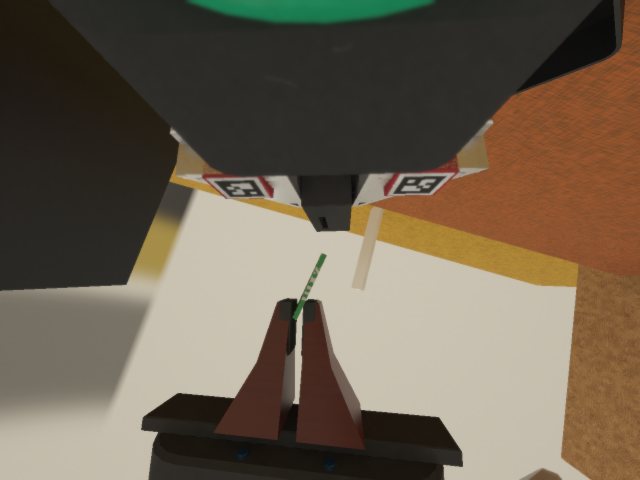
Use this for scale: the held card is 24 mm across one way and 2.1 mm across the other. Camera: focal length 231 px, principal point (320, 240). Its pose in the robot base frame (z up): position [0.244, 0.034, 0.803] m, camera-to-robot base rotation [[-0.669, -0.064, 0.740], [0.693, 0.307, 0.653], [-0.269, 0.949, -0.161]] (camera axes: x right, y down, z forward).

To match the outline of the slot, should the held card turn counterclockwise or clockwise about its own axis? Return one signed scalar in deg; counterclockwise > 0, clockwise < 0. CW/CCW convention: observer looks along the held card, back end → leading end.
9.2
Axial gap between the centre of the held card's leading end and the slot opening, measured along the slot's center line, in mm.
16.6 mm
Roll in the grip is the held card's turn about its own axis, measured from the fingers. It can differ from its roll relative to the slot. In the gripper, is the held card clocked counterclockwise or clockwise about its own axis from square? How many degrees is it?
Clockwise, 8.6°
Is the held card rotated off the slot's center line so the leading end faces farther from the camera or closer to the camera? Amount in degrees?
Closer, 5.5°
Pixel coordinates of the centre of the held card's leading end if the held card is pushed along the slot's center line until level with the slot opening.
(323, 222)
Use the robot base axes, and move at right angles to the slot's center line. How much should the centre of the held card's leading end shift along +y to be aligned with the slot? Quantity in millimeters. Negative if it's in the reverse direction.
1.7
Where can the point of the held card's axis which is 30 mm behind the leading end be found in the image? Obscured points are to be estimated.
(298, 308)
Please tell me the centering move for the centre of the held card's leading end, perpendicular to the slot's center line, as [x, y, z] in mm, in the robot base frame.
[1.4, 1.7, -0.1]
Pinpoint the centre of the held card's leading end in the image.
(323, 254)
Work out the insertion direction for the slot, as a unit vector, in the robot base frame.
[0.20, -0.19, -0.96]
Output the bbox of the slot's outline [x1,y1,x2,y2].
[318, 217, 328, 228]
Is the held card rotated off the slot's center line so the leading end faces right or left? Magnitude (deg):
Right, 25.7°
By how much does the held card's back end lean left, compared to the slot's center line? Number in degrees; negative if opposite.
25.7
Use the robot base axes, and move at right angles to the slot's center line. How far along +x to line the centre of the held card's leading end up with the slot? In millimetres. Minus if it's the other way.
1.4
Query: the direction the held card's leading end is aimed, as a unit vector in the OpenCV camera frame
[0.43, -0.90, 0.07]
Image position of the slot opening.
(323, 223)
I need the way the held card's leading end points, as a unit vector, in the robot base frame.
[-0.18, 0.06, -0.98]
